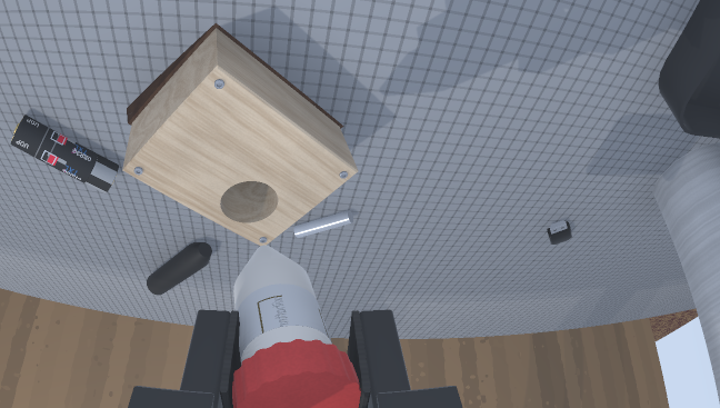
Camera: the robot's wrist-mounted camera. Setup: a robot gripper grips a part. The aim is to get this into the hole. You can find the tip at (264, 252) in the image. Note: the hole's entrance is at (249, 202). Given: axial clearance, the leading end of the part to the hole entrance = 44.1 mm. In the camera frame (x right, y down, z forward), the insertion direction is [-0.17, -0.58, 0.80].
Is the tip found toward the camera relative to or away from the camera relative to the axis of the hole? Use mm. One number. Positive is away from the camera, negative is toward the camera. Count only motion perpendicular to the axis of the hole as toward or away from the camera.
-15.4
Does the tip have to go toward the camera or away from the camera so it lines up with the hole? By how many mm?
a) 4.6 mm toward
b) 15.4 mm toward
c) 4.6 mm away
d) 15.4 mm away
d
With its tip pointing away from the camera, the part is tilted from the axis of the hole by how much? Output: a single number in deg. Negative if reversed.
+17
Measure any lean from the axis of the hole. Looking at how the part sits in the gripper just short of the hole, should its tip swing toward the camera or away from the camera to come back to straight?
Its tip should swing 17° toward the camera.
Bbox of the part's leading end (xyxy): [255, 245, 272, 259]
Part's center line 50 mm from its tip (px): (283, 341)
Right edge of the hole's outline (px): (278, 198)
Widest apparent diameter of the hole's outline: 58 px
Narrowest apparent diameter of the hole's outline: 41 px
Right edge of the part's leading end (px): (272, 250)
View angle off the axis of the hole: 45 degrees
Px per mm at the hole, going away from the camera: 1.5
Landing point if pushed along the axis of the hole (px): (253, 178)
